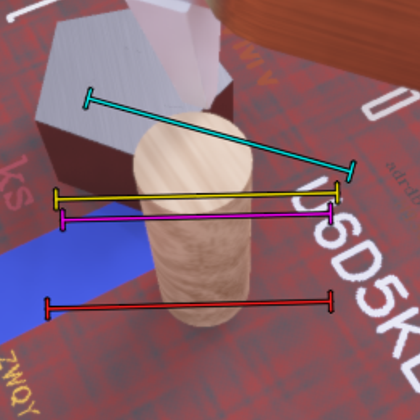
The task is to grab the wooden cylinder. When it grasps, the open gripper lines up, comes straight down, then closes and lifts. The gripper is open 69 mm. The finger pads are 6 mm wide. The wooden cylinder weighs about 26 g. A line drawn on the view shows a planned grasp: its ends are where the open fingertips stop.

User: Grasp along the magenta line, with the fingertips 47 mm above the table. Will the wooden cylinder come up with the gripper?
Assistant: Yes.
